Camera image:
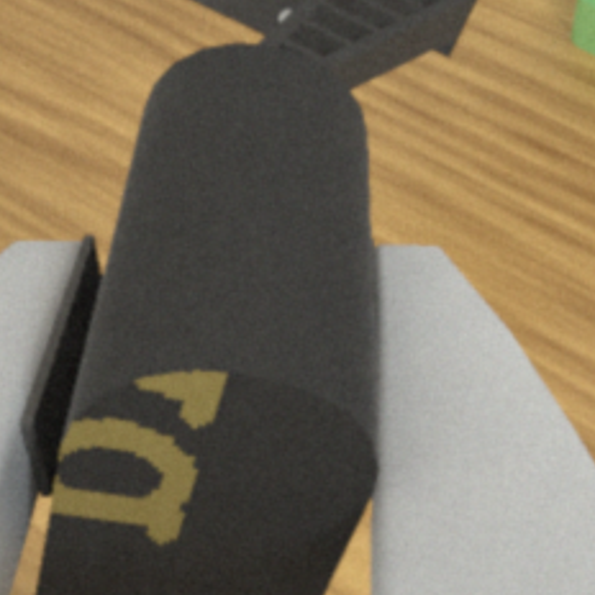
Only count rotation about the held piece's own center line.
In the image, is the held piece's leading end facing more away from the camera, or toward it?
away
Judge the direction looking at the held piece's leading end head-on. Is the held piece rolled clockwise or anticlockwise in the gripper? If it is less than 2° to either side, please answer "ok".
anticlockwise
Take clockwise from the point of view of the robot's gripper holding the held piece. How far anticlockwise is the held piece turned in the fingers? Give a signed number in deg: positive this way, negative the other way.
-16.1
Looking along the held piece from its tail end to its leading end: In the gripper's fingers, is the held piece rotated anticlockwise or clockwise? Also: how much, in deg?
16.1° clockwise
